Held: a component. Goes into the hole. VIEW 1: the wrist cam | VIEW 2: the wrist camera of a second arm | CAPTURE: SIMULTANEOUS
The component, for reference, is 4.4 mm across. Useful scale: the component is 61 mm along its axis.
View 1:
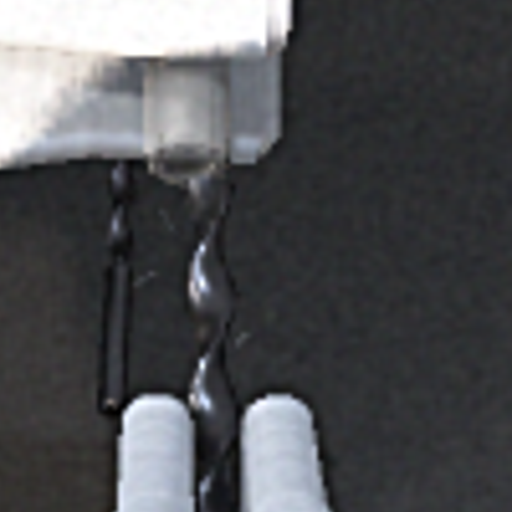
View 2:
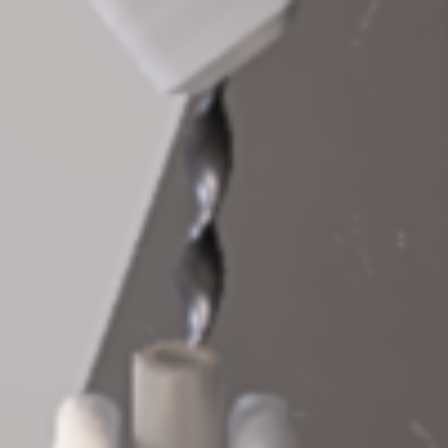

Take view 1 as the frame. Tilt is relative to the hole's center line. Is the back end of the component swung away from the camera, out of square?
Yes

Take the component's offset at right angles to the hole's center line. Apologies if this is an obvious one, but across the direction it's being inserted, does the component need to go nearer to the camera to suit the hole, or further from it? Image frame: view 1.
nearer

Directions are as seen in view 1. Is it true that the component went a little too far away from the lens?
Yes

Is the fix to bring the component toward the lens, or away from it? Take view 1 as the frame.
Toward the lens, 2 mm.

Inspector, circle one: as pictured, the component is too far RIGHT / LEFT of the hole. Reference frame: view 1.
Right

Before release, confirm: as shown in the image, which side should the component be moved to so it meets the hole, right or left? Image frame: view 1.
Left

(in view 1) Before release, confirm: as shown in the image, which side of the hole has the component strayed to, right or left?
Right
